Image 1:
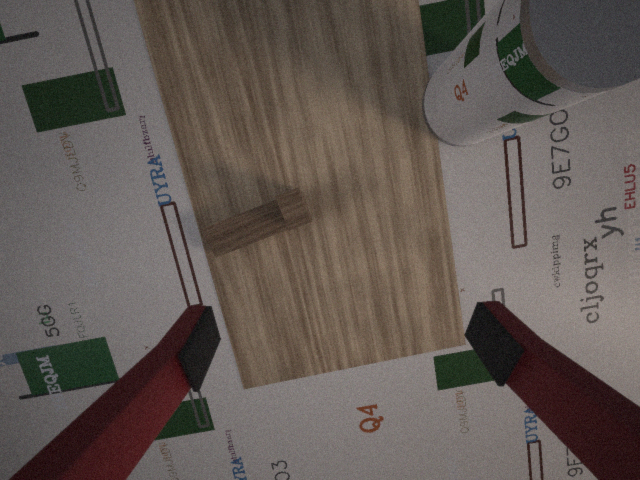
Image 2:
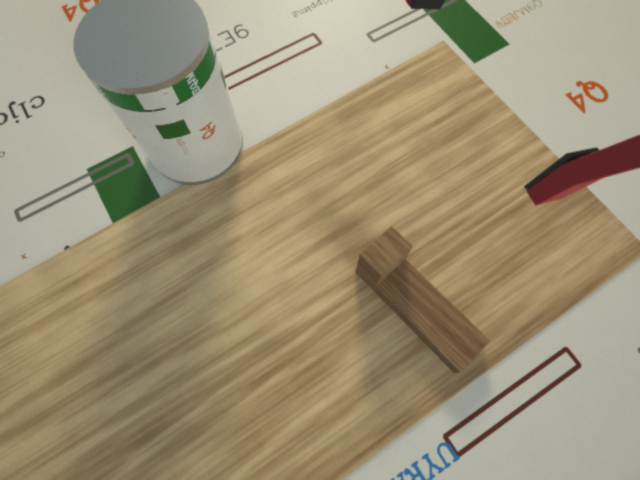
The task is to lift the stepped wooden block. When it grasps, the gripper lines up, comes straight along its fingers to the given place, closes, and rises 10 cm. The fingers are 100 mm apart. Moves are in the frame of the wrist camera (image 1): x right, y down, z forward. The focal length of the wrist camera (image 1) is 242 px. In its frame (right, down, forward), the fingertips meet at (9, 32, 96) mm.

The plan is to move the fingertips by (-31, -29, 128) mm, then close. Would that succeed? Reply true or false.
false

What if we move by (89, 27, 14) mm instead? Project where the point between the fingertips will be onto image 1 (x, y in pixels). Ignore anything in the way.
(538, 369)

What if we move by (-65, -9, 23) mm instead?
(206, 287)
